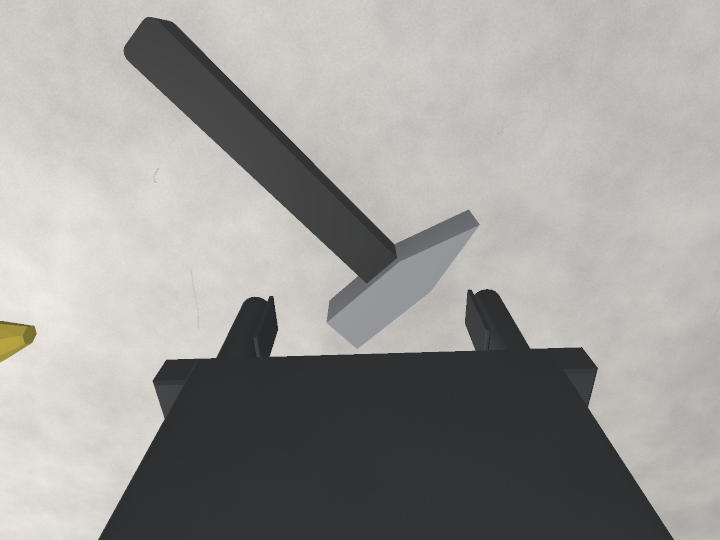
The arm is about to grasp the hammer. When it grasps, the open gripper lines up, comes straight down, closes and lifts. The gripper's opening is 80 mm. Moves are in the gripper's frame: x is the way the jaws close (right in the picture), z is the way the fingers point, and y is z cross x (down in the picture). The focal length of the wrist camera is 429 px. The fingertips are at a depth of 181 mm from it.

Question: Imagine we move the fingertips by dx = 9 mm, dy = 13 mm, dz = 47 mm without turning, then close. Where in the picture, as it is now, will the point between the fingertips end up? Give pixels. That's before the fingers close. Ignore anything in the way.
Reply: [386, 282]

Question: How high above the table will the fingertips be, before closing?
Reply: 14 mm

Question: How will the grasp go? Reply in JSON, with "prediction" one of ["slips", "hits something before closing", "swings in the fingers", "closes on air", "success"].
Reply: {"prediction": "success"}

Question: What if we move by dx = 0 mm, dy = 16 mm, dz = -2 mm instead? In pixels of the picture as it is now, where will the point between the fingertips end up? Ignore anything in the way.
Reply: [371, 343]

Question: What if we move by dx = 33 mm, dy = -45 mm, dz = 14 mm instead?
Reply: [449, 193]
